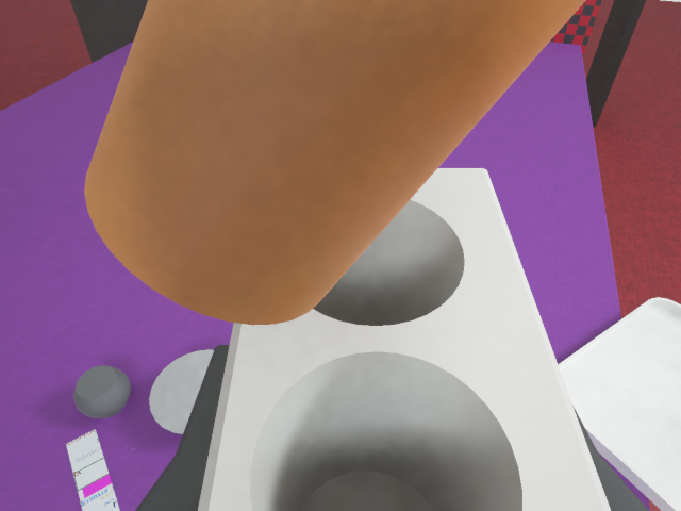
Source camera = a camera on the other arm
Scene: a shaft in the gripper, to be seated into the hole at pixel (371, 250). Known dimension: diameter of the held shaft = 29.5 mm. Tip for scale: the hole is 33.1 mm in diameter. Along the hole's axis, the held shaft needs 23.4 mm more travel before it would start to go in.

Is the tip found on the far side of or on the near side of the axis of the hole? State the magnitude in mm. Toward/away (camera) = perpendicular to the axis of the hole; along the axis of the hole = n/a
17 mm to the near side
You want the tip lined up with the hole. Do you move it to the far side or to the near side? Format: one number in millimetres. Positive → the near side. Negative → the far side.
-17
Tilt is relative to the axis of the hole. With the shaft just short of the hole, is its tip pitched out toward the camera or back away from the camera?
Out toward the camera
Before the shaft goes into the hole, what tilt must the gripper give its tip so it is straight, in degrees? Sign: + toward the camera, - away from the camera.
-4°
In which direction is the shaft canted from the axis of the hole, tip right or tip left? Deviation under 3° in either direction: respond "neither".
Left
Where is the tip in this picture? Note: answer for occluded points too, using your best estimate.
[224, 219]
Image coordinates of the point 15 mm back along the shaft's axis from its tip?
[286, 116]
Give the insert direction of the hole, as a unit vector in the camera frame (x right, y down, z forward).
[0.00, 0.69, 0.72]
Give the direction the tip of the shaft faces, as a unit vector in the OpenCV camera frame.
[-0.55, 0.65, 0.53]
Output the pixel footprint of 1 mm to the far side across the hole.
4.0
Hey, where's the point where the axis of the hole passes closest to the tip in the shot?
[378, 135]
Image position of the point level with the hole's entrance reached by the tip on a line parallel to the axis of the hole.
[251, 334]
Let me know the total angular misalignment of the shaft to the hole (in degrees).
34
